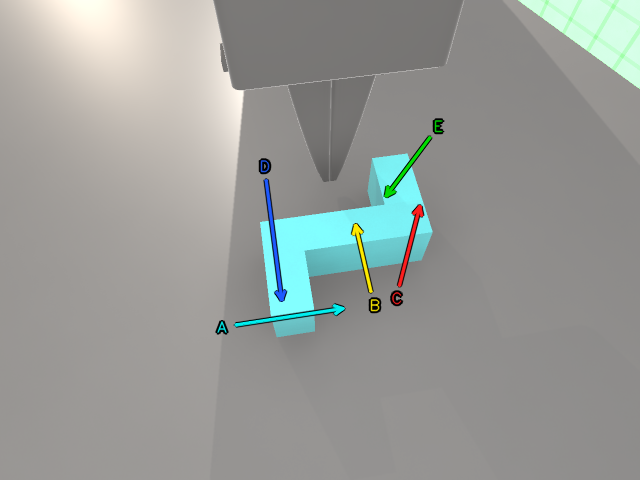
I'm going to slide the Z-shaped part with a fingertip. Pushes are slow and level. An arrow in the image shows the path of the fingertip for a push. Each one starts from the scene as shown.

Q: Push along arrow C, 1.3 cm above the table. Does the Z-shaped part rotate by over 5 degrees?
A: Yes.

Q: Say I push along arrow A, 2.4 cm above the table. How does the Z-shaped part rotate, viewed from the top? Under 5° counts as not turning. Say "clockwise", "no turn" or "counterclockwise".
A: counterclockwise
